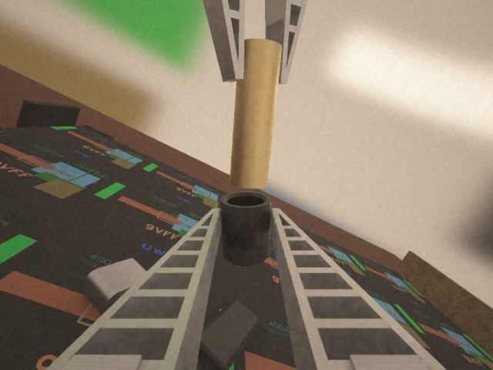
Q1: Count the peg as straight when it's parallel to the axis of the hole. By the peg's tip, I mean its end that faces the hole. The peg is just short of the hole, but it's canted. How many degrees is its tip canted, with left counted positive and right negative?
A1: +5°
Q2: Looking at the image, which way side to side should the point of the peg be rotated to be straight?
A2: Right
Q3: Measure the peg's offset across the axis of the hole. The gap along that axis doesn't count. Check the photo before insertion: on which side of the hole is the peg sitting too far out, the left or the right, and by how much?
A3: The right, 2 mm
